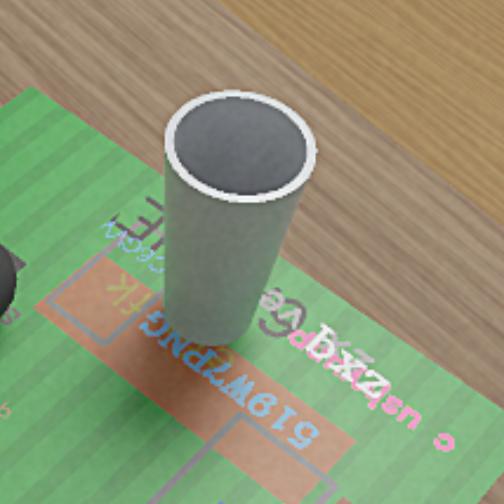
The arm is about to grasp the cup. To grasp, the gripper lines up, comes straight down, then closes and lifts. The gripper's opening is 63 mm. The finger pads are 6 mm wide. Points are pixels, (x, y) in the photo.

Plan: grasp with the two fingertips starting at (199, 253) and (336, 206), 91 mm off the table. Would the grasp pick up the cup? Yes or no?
No
